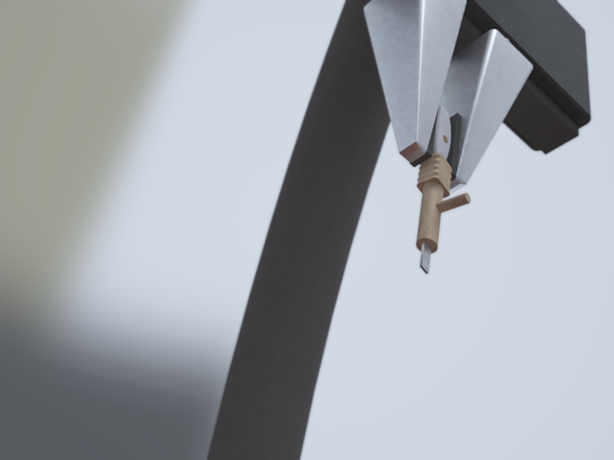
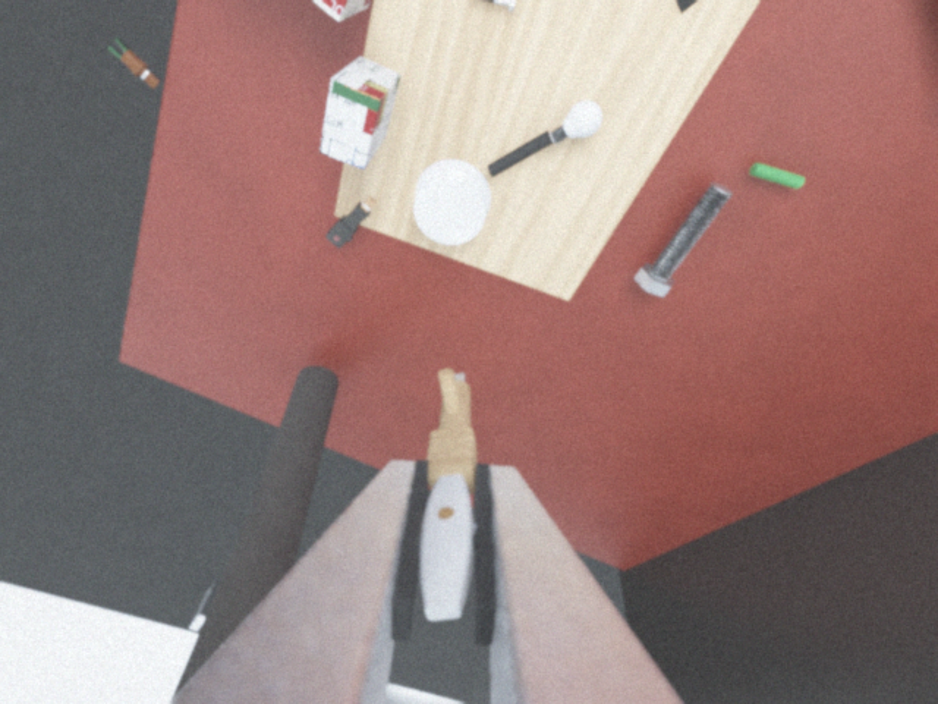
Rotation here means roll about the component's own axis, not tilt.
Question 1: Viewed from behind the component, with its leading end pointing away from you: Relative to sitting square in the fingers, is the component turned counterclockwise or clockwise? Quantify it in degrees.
12° counterclockwise
